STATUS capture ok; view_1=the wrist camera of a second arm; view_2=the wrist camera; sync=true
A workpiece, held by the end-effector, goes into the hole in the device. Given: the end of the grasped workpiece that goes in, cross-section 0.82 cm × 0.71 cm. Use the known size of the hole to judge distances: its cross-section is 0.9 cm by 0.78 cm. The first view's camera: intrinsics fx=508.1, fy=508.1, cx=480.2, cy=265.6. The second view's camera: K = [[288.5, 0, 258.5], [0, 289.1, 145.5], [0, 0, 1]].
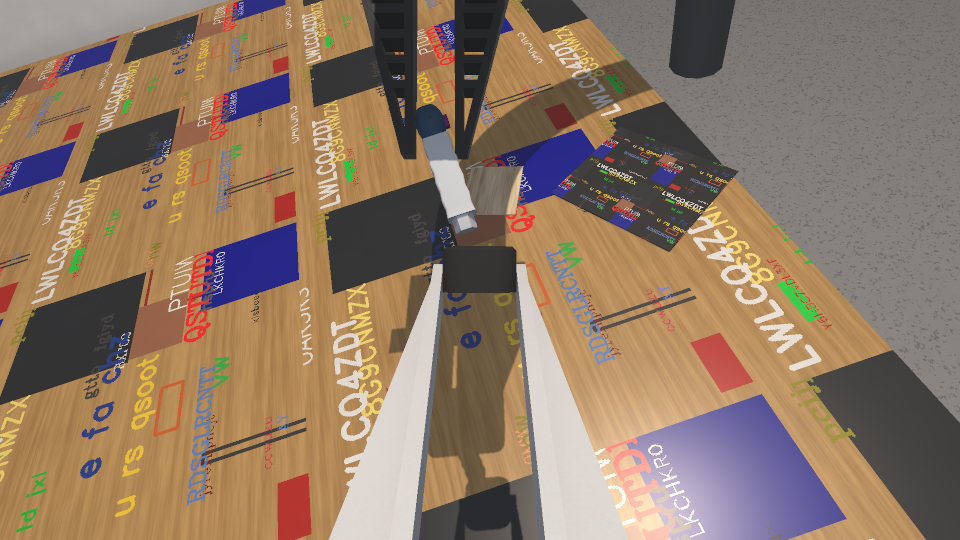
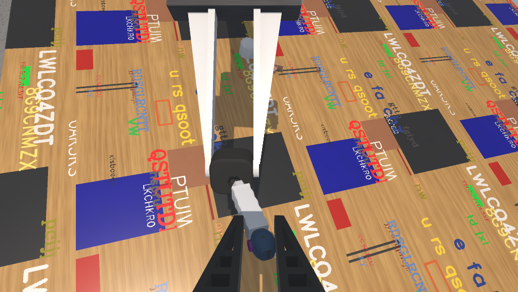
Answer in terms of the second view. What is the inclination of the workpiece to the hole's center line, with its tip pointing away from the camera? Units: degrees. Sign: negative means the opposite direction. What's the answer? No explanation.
-5

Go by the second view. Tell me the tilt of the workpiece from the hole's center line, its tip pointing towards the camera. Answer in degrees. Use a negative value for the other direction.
5

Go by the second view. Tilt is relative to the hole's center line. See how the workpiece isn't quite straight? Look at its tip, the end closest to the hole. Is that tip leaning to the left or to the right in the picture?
Left

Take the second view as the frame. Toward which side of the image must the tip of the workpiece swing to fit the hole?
Right

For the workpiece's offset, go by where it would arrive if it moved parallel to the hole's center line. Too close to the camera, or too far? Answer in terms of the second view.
Too close.
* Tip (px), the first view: (467, 230)
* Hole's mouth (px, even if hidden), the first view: (474, 248)
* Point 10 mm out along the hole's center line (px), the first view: (474, 221)
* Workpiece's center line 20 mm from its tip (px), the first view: (450, 181)
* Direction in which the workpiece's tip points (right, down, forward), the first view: [0.32, 0.94, -0.14]
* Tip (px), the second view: (238, 185)
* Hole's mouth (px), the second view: (234, 182)
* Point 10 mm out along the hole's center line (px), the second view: (233, 191)
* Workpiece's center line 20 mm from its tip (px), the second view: (248, 208)
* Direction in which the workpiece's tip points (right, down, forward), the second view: [-0.32, -0.51, 0.80]
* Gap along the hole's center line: 6.3 mm
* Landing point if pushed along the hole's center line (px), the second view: (239, 179)
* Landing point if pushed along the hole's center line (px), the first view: (467, 247)

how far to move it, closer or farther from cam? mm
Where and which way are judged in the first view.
farther, 1.9 mm

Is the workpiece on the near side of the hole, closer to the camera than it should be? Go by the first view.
Yes

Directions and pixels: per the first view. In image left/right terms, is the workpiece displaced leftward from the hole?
Yes

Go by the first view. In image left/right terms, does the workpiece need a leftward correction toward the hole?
No
